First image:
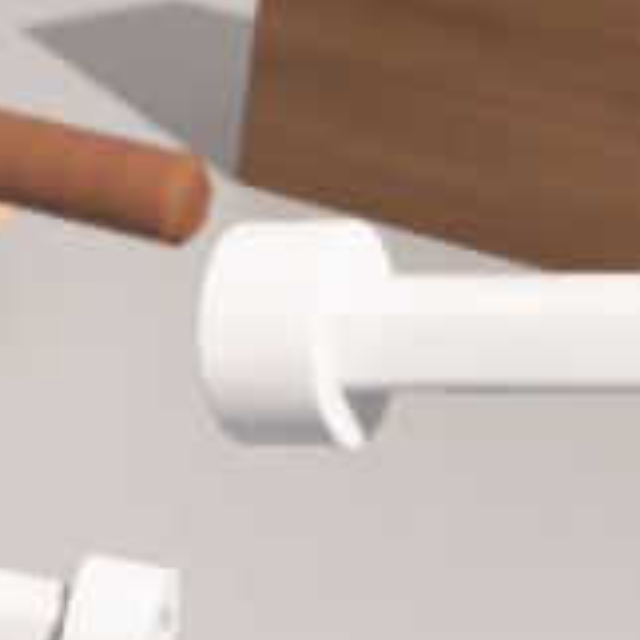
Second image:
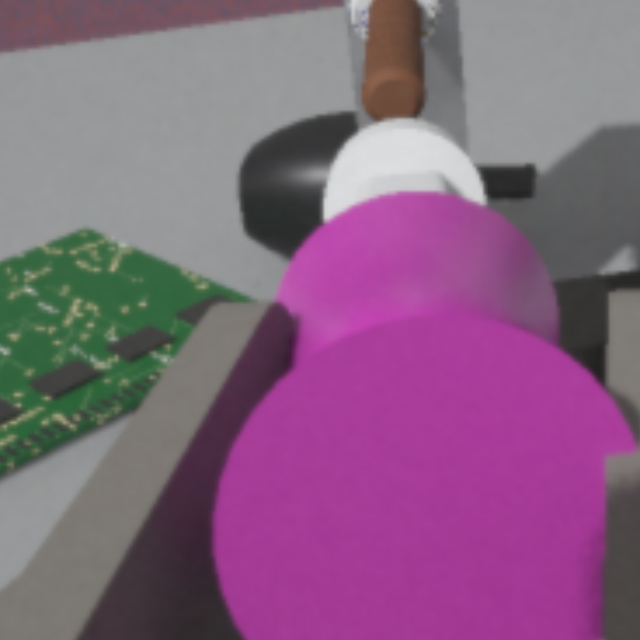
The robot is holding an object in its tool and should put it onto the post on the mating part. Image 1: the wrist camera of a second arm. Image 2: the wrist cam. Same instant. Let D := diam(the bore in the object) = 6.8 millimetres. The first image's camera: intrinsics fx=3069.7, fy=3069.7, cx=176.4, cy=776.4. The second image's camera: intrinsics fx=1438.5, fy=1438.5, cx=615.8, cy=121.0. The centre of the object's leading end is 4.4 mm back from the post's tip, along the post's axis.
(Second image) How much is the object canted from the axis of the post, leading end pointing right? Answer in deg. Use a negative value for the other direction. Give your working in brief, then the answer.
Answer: Leading end at [403, 192]
50 mm back along its center line: [416, 322]
If it were straight, that would be at [404, 491]
The difference has a component of 10.5 px right
At about 15.55 px/mm, that's 10.5 / 15.55 = 0.7 mm
Its back end leans asin(0.7 / 50) = 1° that way, so its leading end points left
=> -1
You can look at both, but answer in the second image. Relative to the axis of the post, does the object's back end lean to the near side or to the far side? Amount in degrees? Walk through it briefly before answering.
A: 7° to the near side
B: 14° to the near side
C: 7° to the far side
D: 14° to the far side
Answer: Leading end at [403, 192]
50 mm back along its center line: [416, 322]
If it were straight, that would be at [404, 491]
The difference has a component of 157.2 px to the near side
At about 13.38 px/mm, that's 157.2 / 13.38 = 11.7 mm
Its back end leans asin(11.7 / 50) = 14° that way, so its leading end points to the far side
=> B
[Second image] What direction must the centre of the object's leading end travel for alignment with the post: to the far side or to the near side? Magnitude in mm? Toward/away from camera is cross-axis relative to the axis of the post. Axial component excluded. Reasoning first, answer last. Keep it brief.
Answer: The second image: leading end at [403, 192], post at [393, 101]
The first image: leading end at [242, 334], post at [196, 204]
Let g be the gap along the axis, d the offset away from the second image's camera, and s the offset to the right in the second image
s ≈ 1.0 mm
In the second image it looks 9.0 mm out along the axis: 0.33 g + 0.94 d - 0.01 s = 9.0
In the first image it looks 5.1 mm out along the axis: 0.91 g + 0.08 d + 0.41 s = 5.1
Solving: g = 4.4 mm, d = 8.0 mm
=> Near side, 8.0 mm
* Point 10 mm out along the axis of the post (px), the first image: [331, 237]
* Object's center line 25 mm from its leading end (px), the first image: [598, 333]
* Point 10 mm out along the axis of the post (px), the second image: [393, 137]
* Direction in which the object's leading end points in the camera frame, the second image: [-0.16, -0.12, 0.98]
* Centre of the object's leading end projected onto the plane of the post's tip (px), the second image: [403, 175]
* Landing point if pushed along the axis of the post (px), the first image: [185, 319]
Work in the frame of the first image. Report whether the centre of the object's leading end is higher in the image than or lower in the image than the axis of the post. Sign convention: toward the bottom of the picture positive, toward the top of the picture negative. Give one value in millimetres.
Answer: 7.6
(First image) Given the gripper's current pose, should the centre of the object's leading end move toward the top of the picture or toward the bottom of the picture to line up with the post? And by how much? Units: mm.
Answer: Up, 7.6 mm
